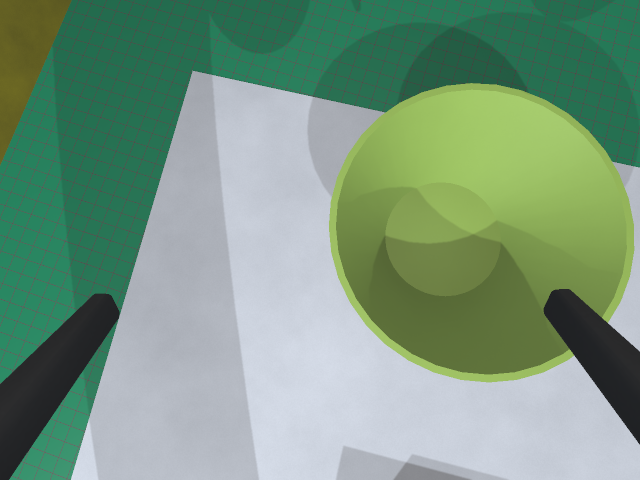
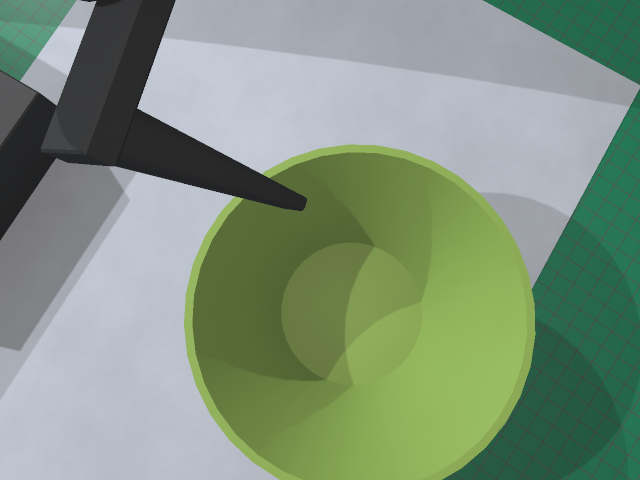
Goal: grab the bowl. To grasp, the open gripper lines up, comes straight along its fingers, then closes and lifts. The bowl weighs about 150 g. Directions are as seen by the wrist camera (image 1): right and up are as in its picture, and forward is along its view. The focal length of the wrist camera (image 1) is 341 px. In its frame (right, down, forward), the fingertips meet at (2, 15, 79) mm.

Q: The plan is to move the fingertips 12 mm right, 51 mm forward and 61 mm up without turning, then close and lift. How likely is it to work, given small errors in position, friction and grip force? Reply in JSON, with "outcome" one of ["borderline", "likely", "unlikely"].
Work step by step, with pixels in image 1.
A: Open fingertips: (225, 121) and (488, 116)
Their height above the table: 99 mm
Way in: clear.
Between the pads: nothing. They close 50 mm short of it.
Answer: {"outcome": "unlikely"}

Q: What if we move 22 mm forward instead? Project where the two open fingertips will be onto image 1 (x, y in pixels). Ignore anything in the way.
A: (159, 290) and (497, 287)

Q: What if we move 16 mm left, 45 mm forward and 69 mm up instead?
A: (146, 93) and (420, 87)

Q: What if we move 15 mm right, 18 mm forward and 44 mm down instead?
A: (206, 443) and (557, 443)
